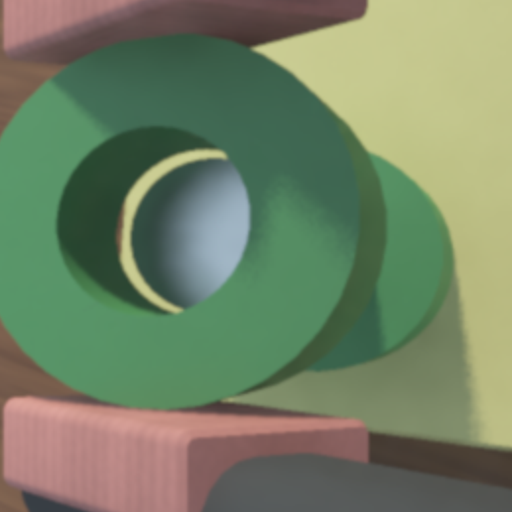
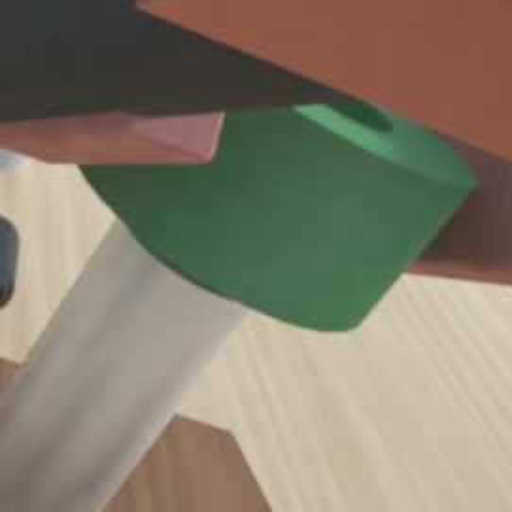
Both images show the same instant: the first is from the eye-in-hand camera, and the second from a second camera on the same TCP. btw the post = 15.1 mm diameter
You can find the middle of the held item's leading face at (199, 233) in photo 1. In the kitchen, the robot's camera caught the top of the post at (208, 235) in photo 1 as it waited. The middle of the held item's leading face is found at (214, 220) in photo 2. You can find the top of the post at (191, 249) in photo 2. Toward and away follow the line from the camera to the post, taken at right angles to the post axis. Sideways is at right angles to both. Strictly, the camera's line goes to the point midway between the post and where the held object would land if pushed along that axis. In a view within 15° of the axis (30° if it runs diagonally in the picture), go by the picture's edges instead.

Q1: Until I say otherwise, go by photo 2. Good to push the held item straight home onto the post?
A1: Yes. It's lined up and straight, so guide it straight on.
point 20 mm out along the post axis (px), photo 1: (139, 221)
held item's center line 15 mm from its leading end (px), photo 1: (149, 221)
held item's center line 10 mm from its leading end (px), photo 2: (276, 132)
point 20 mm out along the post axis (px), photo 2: (317, 69)
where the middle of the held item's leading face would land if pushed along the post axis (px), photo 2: (192, 251)
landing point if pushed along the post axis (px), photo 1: (210, 235)
